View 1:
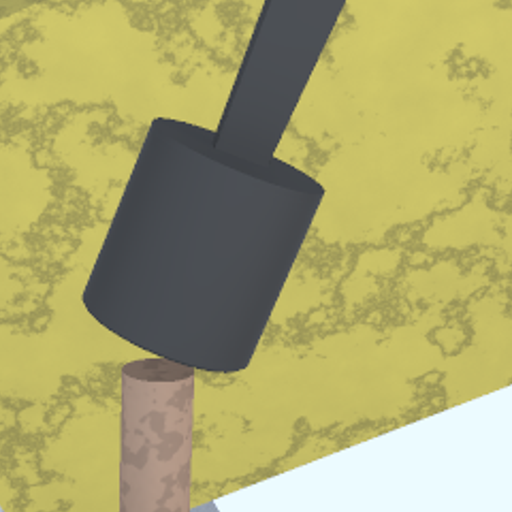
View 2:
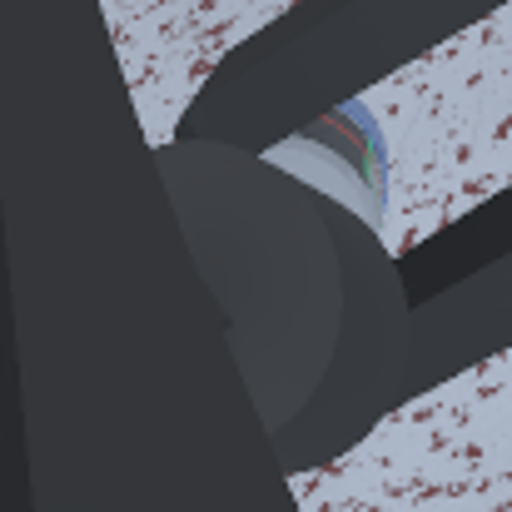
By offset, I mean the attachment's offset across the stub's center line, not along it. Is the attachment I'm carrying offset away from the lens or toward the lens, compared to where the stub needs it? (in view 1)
It's offset toward the lens.
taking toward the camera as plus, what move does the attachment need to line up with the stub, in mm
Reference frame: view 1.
-1.4 mm
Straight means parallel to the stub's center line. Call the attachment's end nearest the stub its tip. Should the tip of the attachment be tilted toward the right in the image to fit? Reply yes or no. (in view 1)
yes
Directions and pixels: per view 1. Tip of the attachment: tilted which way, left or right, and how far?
20° to the left
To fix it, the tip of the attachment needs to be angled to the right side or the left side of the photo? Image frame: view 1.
It needs to be angled to the right side.
